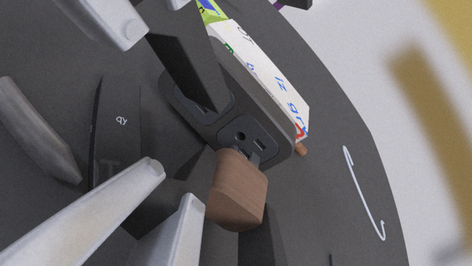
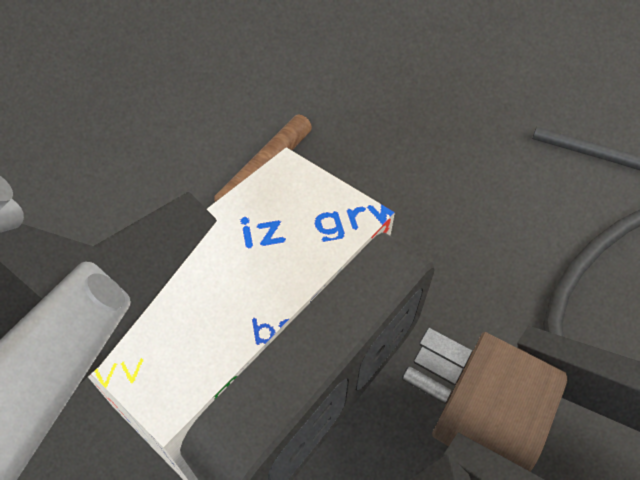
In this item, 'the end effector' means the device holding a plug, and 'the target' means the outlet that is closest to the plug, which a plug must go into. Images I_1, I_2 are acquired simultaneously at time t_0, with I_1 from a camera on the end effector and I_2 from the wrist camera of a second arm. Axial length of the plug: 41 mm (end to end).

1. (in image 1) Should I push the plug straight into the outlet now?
No. Swing the plug's rear end 7° left and 3° to the near side, pivoting on its tip. Move the plug 1.8 mm to the near side. Then slide it straight in.
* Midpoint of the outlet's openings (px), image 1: [246, 143]
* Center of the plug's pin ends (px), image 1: [241, 154]
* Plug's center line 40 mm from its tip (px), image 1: [225, 211]
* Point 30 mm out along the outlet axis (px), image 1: [231, 175]
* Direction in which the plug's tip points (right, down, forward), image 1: [0.20, -0.59, 0.78]
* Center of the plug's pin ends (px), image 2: [413, 357]
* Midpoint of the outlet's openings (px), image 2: [389, 340]
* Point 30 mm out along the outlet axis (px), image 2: [471, 399]
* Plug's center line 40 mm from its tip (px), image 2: [536, 426]
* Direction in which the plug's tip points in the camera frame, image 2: [-0.84, -0.42, 0.33]
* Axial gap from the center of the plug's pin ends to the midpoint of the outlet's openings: 8.9 mm
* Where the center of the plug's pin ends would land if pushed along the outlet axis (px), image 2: [390, 341]
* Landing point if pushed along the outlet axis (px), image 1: [245, 145]
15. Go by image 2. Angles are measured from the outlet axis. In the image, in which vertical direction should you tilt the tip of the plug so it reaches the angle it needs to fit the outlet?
Up
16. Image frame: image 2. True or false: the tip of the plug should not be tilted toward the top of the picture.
False
